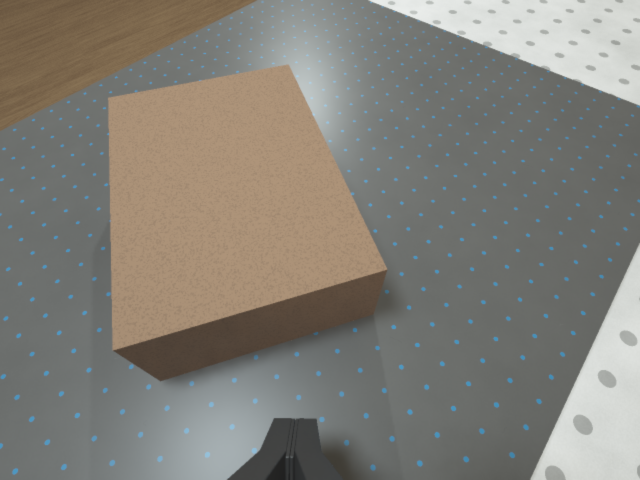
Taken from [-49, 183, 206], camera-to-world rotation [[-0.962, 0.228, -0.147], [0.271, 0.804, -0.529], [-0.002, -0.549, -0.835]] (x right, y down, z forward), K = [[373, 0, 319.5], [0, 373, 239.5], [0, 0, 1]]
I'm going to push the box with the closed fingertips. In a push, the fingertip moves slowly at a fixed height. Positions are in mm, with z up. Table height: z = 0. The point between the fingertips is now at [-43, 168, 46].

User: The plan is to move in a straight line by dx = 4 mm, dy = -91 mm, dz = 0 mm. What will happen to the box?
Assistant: It slides along with almost no turn.

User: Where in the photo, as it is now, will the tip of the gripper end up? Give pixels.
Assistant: [244, 249]

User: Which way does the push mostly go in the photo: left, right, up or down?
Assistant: up
